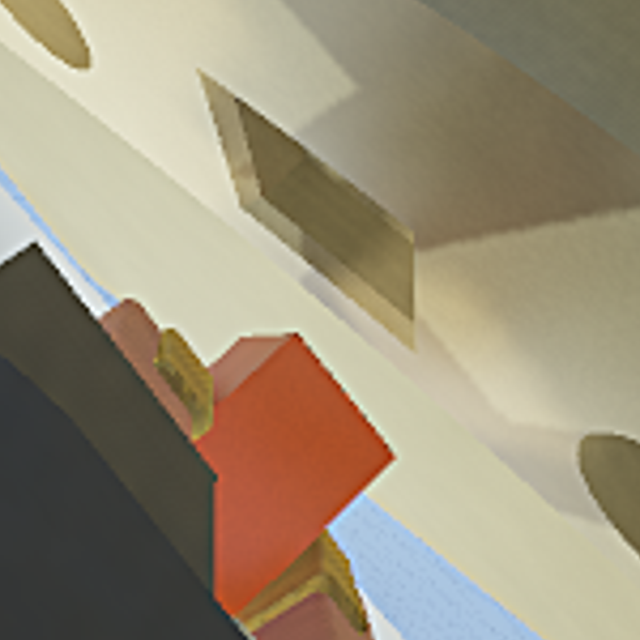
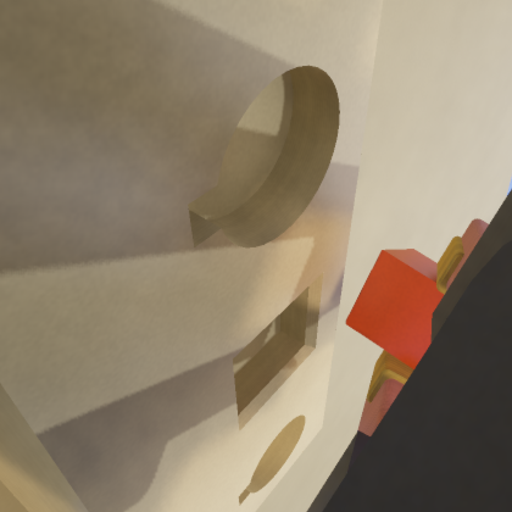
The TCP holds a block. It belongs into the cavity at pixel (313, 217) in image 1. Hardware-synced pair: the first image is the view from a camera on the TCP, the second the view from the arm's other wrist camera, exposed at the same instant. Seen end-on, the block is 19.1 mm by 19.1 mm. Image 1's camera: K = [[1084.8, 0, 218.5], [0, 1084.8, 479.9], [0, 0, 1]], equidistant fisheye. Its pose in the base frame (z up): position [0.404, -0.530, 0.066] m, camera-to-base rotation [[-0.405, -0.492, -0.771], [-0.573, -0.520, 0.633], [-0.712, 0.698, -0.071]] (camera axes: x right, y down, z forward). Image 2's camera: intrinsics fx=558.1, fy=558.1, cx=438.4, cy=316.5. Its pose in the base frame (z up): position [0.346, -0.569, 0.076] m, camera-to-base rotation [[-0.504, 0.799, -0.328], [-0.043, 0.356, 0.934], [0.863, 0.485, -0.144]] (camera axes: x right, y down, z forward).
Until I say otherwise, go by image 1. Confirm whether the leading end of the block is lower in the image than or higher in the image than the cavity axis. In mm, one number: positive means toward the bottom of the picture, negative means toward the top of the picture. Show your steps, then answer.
Tip at [317, 392], cavity at [313, 217]
Gap along the axis ≈ 8.0 mm
Pushed straight in, it lands at [363, 347]
Its miss has a component of 127.1 px toward the bottom of the picture
Scale that way ≈ 8.9 px/mm
Offset = 127.1 / 8.9 = 14.3 mm
Final answer: 14.3

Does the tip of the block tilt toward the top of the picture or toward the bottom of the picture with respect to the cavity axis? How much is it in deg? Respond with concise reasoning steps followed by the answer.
Tip at [317, 392]
10 mm back along its center line: [259, 447]
If it were straight, that would be at [259, 449]
The difference has a component of 1.6 px toward the top of the picture
At about 8.31 px/mm, that's 1.6 / 8.31 = 0.2 mm
Its back end leans asin(0.2 / 10) = 1° that way, so its tip points toward the bottom of the picture
Final answer: 1° down

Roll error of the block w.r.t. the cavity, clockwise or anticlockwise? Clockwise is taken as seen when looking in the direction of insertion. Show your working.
Across its tip, its midline runs from [271, 335] to [362, 447]
Matched to the cavity, that would run from [265, 345] to [372, 440]
So it's rolled about 34° clockwise
Final answer: Clockwise

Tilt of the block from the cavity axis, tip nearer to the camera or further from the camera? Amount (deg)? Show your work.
If it were straight, the block would be seen about 79° from end-on
It's seen about 75° from end-on
Its back end leans 79 - 75 = 4° nearer to the camera, so its tip points further from the camera
Final answer: 4° further

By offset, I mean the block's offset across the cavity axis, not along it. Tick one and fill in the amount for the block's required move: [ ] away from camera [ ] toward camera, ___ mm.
Toward camera, 22.9 mm

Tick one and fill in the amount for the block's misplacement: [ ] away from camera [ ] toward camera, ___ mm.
Away from camera, 22.9 mm

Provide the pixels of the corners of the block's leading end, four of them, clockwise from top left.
[247, 337], [298, 333], [394, 453], [333, 442]

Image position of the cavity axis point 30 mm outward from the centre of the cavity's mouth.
[100, 420]

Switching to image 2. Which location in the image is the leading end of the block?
[379, 283]

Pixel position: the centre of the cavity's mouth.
[280, 352]

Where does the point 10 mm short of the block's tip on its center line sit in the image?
[414, 305]

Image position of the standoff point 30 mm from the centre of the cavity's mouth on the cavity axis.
[399, 424]

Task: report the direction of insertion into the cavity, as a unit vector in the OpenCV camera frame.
[-0.86, -0.48, 0.14]

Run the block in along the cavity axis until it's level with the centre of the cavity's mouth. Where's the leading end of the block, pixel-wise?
[351, 267]
